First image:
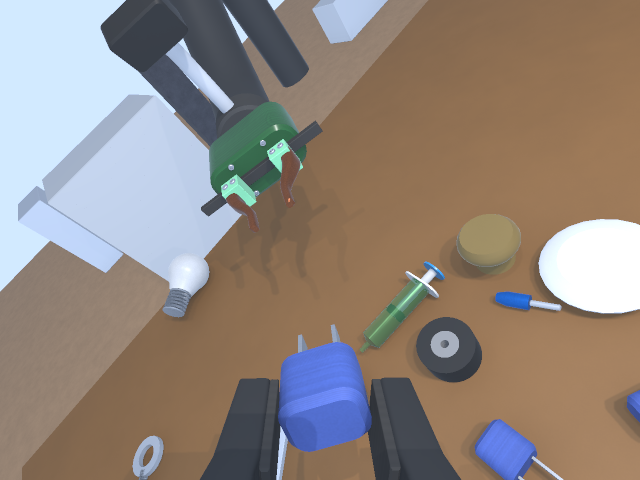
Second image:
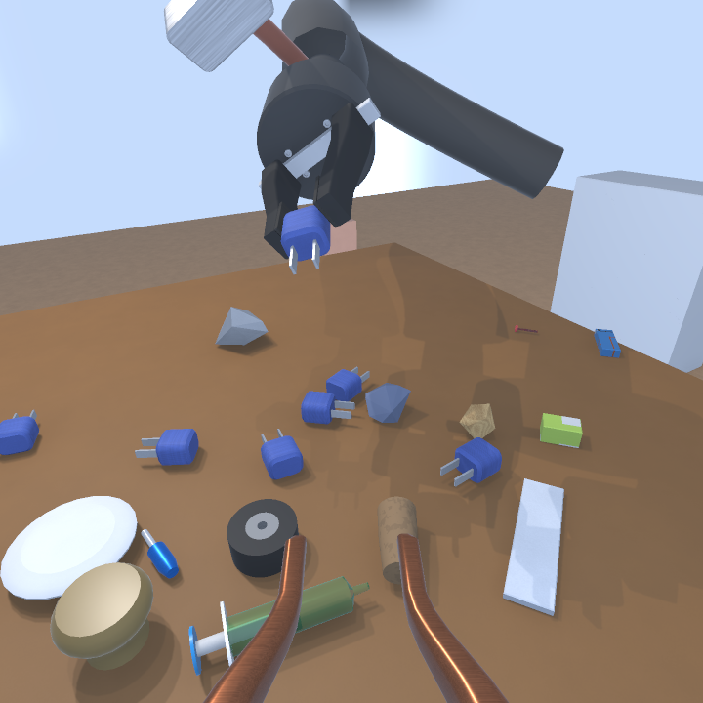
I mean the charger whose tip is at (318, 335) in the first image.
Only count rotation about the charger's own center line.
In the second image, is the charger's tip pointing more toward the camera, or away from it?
toward
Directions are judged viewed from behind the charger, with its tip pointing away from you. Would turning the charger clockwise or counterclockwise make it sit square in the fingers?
clockwise
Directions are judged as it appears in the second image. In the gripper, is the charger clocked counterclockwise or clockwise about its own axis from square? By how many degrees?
19.4 degrees clockwise
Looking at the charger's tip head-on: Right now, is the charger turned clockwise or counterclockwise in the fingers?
clockwise
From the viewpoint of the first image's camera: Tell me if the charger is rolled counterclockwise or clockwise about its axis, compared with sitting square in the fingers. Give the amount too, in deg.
19.4 degrees counterclockwise
